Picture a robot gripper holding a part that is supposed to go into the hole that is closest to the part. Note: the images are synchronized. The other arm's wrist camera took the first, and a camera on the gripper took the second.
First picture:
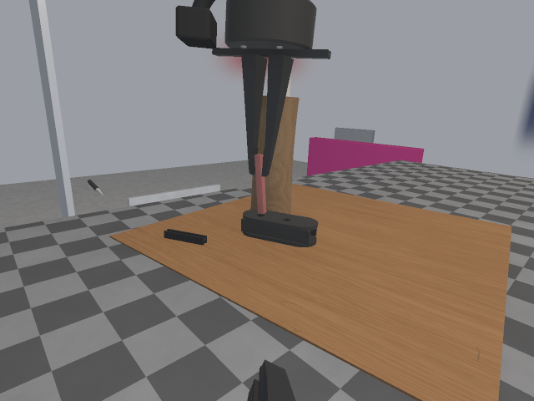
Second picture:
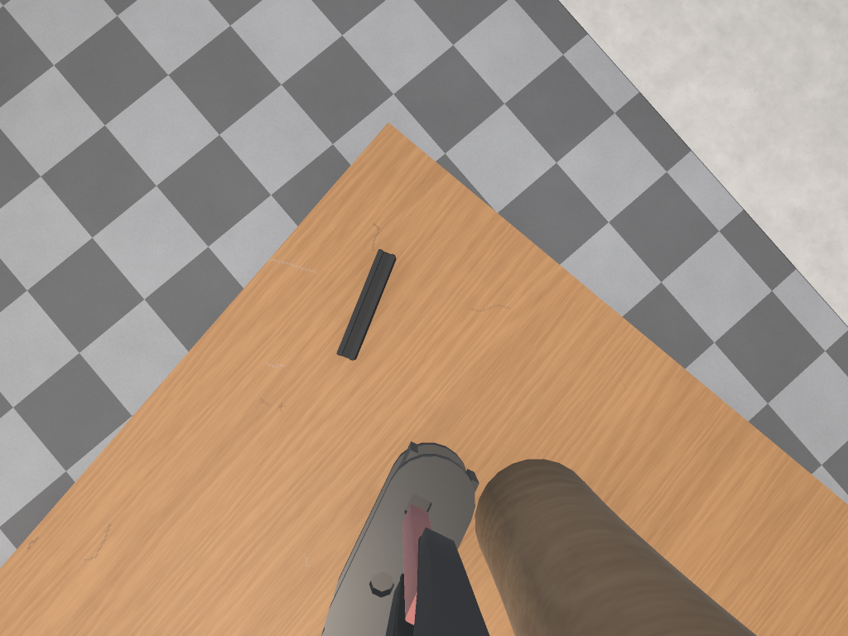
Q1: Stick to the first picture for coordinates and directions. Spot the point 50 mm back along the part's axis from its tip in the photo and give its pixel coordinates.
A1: [259, 164]

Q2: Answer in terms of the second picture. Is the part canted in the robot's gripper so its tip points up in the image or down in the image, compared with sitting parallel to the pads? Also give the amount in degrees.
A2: down, 8.1 degrees

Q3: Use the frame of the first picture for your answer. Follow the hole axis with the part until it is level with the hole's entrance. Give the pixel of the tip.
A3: [262, 215]

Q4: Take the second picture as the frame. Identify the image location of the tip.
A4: [415, 517]

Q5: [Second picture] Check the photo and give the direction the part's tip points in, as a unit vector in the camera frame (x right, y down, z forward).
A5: [-0.06, 0.13, 0.99]

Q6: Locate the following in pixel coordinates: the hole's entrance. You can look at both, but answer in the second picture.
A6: [418, 508]

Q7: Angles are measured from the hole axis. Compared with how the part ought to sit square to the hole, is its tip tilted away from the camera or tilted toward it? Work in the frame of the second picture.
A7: Away from the camera

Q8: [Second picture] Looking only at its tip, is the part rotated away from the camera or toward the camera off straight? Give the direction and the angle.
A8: Away from the camera, 4.7°

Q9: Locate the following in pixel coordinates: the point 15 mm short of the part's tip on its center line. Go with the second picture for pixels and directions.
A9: [417, 533]

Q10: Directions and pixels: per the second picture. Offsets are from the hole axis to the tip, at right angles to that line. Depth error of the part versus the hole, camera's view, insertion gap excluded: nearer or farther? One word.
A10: farther

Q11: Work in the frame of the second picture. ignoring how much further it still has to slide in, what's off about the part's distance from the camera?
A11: it's too far

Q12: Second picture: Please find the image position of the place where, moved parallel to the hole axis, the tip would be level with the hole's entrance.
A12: [415, 514]

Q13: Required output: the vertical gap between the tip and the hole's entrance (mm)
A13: 3 mm

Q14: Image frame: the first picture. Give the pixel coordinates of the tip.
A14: [262, 212]

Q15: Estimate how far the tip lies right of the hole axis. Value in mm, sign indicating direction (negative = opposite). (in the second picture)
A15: -1

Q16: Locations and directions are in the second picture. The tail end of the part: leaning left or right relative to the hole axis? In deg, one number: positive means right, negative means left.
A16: 2.3

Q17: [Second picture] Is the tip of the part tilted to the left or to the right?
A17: The tip is tilted to the left.

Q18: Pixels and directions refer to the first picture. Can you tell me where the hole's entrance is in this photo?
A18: [260, 215]

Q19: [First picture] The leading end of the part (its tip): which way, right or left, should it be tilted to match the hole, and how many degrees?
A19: Left, 4.8°

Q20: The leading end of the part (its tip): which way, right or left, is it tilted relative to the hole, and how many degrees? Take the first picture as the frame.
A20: Right, 4.8°

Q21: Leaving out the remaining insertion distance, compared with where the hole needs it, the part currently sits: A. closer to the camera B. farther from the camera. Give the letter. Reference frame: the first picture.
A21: A

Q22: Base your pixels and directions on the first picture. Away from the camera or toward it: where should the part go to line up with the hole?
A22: Away from it
